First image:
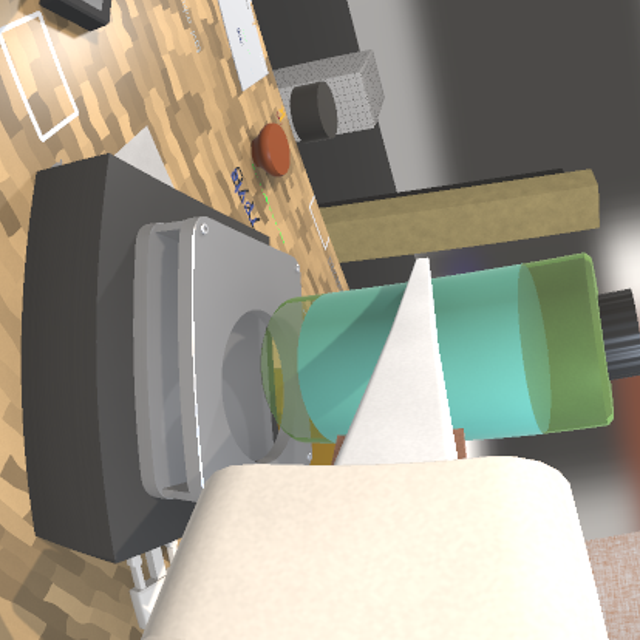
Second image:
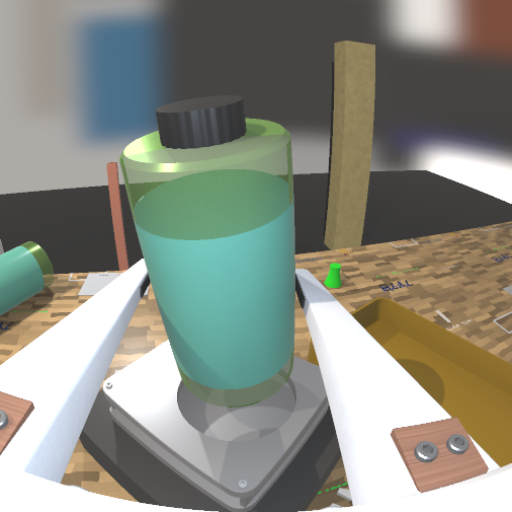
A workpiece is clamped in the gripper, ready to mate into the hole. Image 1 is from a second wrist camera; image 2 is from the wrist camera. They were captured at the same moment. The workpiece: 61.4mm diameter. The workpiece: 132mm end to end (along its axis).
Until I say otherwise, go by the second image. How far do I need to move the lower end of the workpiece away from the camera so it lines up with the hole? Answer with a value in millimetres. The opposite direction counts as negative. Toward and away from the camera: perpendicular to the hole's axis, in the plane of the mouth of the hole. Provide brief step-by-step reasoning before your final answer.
The second image: leading end at (236, 361), hole at (236, 393)
The first image: leading end at (302, 369), hole at (263, 386)
Let g be the gap along the axis, d the offset away from the second image's camera, and s the offset to the right in the second image
s ≈ -0.5 mm
In the second image it looks 17.4 mm out along the axis: 0.65 g + 0.76 d = 17.4
In the first image it looks 16.7 mm out along the axis: 0.88 g + 0.37 d + 0.29 s = 16.7
Solving: g = 14.9 mm, d = 10.2 mm
=> -10.2
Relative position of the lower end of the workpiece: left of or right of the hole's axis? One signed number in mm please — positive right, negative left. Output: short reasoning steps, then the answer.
Leading end at (236, 361), hole at (236, 393)
Gap along the axis ≈ 14.7 mm
Pushed straight in, it lands at (236, 379)
Its miss has a component of 0.9 px left
Scale that way ≈ 1.82 px/mm
Offset = 0.9 / 1.82 = 0.5 mm
=> -0.5
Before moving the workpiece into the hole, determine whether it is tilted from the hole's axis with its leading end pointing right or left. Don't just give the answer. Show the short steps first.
Leading end at (236, 361)
50 mm back along its center line: (225, 292)
If it were straight, that would be at (237, 283)
The difference has a component of 11.1 px left
At about 2.2 px/mm, that's 11.1 / 2.2 = 5.0 mm
Its rear end leans asin(5.0 / 50) = 6° that way, so its leading end points right
=> right
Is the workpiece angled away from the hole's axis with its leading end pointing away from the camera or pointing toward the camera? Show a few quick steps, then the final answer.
If it were straight, the workpiece would be seen about 46° from end-on
It's seen about 39° from end-on
Its rear end leans 46 - 39 = 7° toward the camera, so its leading end points away from the camera
=> away
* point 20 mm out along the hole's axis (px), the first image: (307, 386)
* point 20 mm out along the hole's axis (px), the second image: (237, 368)
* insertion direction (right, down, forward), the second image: [0.01, 0.95, 0.32]
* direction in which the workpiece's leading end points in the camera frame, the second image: [0.12, 0.89, 0.43]
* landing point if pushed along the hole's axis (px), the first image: (271, 370)
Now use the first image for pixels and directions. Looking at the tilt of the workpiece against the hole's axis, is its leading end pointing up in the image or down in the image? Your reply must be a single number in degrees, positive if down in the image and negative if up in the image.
0
